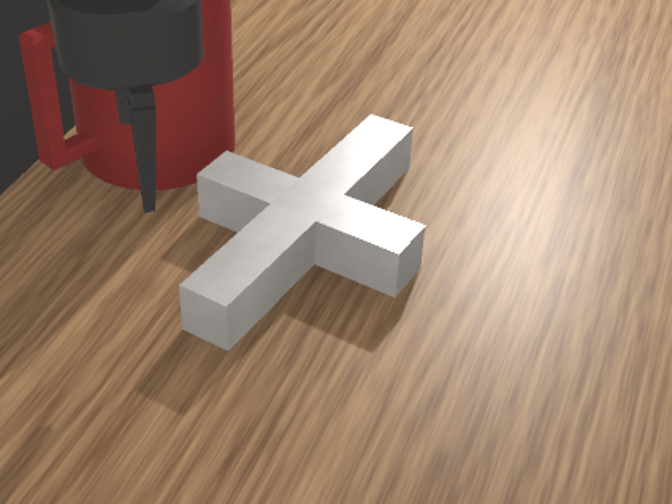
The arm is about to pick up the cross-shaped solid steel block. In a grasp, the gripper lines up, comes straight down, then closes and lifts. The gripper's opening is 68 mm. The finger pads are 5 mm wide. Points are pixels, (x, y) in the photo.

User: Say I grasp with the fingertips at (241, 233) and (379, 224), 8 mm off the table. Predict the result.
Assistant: It's held firmly, and lifts cleanly.
